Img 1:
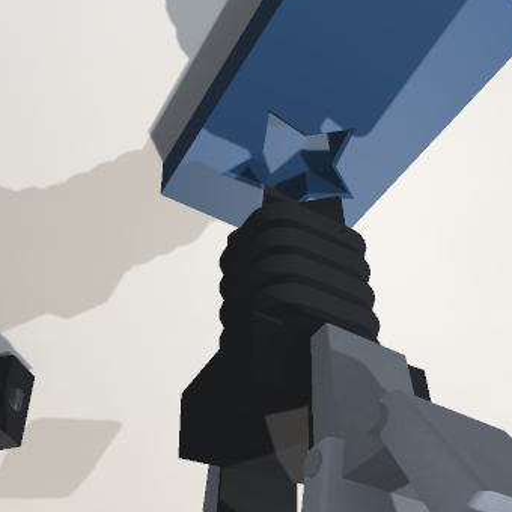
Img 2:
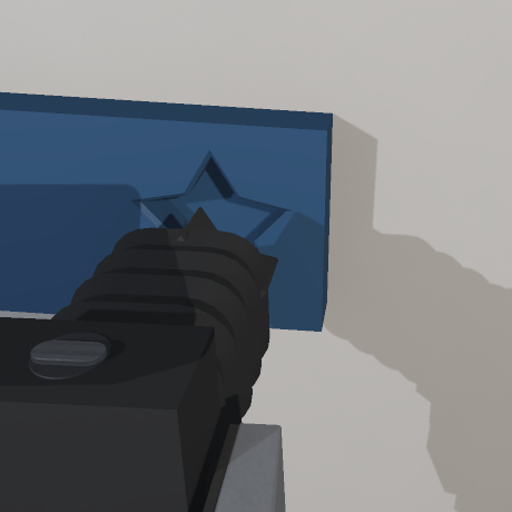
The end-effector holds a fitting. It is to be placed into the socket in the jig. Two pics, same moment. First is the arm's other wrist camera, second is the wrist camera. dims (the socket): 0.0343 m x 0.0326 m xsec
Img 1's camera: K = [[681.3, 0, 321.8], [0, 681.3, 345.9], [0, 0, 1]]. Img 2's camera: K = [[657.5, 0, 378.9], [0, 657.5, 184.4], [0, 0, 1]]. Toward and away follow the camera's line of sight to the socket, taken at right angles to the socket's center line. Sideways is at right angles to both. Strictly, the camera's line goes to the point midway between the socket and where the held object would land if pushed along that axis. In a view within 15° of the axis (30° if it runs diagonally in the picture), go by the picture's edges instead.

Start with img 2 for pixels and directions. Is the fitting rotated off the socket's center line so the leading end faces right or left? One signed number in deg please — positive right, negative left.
0
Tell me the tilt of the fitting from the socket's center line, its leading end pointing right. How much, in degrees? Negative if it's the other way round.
0
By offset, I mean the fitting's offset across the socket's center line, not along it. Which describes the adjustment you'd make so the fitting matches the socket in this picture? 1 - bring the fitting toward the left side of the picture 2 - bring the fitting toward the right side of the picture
1
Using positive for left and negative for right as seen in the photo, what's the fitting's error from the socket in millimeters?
-3.6 mm
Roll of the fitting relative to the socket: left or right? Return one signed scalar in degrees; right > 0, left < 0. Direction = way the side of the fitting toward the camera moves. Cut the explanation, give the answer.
-1
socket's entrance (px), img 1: (295, 169)
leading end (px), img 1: (290, 227)
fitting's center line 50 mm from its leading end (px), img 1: (303, 391)
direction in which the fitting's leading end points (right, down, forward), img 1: [-0.09, -0.80, 0.60]
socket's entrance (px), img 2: (213, 229)
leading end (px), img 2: (206, 274)
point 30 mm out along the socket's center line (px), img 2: (172, 298)
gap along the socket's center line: 19.4 mm
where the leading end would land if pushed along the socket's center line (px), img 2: (229, 232)
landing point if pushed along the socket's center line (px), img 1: (286, 178)
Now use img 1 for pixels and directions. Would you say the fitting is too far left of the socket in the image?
Yes
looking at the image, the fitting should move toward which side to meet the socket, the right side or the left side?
the right side
